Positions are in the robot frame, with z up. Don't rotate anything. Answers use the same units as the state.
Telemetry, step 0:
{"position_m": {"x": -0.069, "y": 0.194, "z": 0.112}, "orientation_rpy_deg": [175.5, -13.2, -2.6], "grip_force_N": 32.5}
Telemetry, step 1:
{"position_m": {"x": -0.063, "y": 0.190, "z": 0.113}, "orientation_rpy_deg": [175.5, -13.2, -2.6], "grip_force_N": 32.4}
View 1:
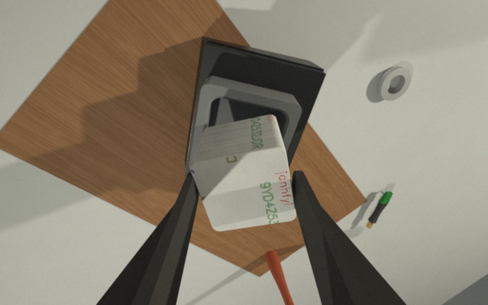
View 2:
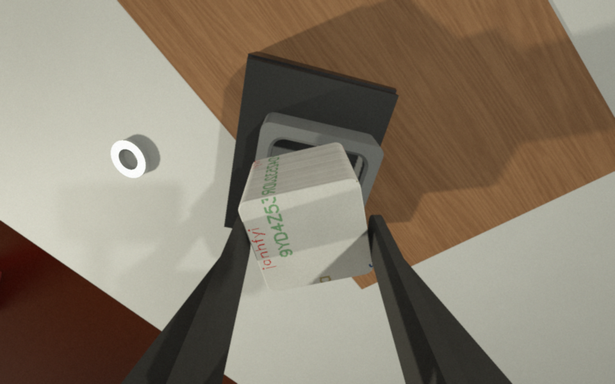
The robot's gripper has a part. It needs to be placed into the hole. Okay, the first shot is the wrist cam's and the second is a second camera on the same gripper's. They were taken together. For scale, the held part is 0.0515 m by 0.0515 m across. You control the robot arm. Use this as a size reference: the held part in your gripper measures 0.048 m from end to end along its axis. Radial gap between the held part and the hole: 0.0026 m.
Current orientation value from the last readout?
[175.5, -13.2, -2.6]
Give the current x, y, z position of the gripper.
{"x": -0.063, "y": 0.190, "z": 0.113}
